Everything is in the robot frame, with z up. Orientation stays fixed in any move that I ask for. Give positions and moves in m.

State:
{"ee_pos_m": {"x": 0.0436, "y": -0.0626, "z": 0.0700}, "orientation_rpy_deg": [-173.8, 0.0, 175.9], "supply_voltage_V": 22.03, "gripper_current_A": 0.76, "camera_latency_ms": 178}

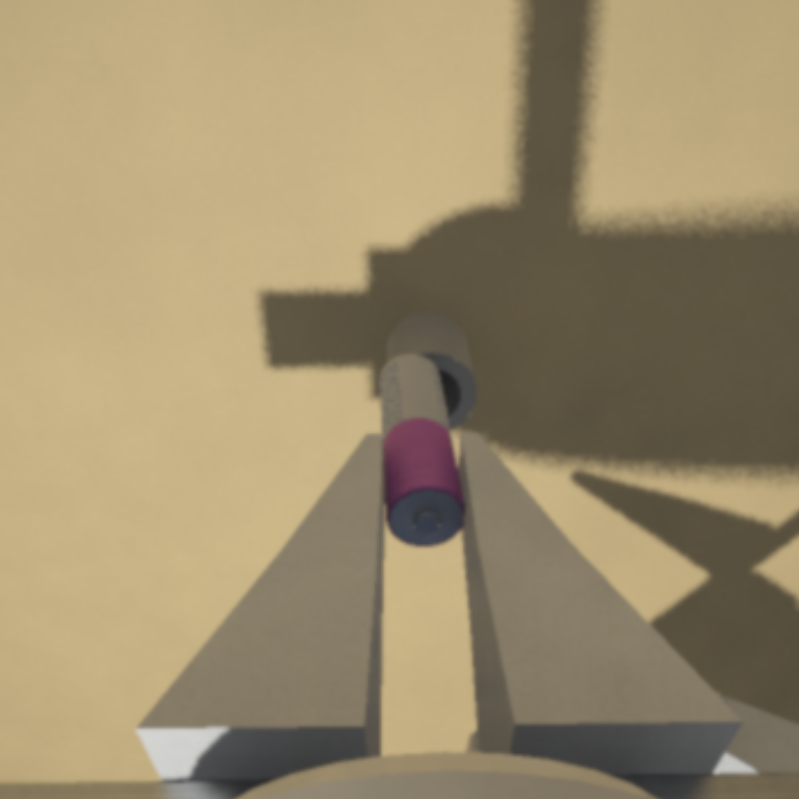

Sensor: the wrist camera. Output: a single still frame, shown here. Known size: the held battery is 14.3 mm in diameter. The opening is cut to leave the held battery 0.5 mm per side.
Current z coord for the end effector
0.0700
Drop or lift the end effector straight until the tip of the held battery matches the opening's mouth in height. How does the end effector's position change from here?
{"x": 0.0000, "y": 0.0000, "z": -0.0062}
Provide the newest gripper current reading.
0.76 A
